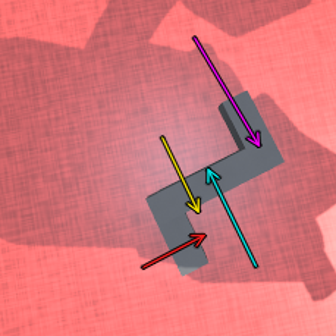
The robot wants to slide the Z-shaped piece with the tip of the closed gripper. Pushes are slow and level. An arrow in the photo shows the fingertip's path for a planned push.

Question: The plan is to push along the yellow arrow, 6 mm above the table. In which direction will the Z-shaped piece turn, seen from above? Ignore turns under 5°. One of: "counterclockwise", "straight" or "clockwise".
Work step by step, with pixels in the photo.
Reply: The push goes from (162, 137) to (198, 211).
In the photo, it goes mostly down.
The center of mass is at (213, 179).
The push's line passes left of the center of mass.
Pushing down, left of the center of mass, turns it counterclockwise.
Answer: counterclockwise
